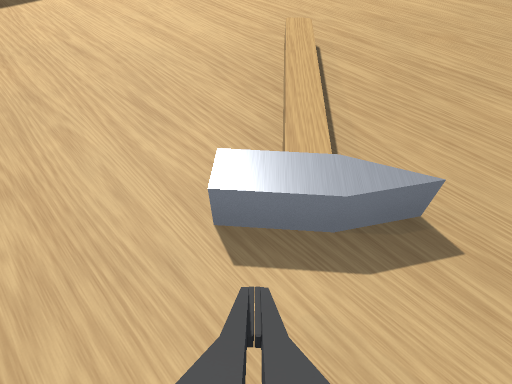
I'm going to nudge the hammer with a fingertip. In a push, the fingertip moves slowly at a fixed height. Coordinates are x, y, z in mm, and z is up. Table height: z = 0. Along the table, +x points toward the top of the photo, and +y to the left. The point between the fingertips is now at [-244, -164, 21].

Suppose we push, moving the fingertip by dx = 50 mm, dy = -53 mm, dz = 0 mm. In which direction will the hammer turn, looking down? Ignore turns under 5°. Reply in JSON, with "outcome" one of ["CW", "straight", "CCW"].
{"outcome": "CCW"}
